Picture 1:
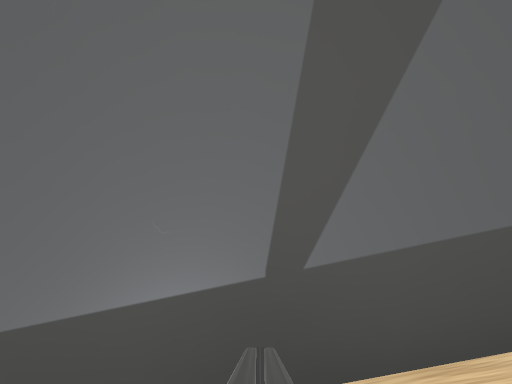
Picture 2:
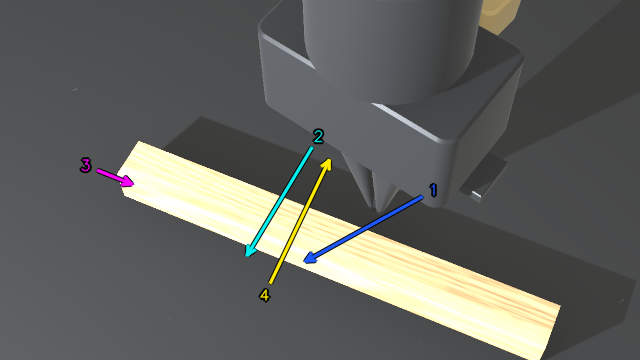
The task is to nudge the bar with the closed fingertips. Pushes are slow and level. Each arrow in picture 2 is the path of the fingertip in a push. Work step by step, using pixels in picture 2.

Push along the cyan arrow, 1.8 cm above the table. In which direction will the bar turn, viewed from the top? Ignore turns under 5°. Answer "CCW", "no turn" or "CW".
Center of mass: (329, 247)
Path: (311, 148) to (247, 254)
Looking along the push, its line passes 3.5 cm right of the center of mass.
Pushing on the right turns it counterclockwise.
Answer: CCW
